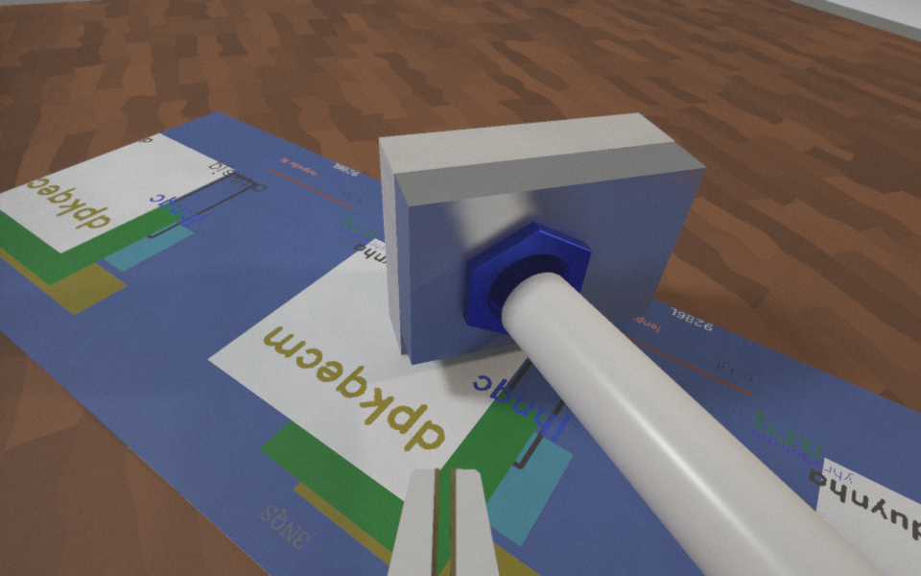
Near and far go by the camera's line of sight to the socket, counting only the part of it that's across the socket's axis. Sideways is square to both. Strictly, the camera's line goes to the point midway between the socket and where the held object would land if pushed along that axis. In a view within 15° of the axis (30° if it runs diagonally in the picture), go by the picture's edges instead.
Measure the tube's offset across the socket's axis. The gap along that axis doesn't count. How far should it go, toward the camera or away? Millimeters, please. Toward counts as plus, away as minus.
+2.7 mm
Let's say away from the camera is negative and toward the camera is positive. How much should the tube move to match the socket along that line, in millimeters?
+2.7 mm
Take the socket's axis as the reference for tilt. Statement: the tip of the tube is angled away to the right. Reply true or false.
false
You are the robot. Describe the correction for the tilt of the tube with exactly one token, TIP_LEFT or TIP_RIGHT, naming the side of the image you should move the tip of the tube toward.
TIP_RIGHT
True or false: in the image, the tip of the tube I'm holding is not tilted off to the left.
False
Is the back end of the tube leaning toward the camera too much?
Yes
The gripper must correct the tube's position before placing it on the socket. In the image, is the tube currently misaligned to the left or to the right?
To the left
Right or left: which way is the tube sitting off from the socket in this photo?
left
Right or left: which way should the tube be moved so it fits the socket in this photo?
right
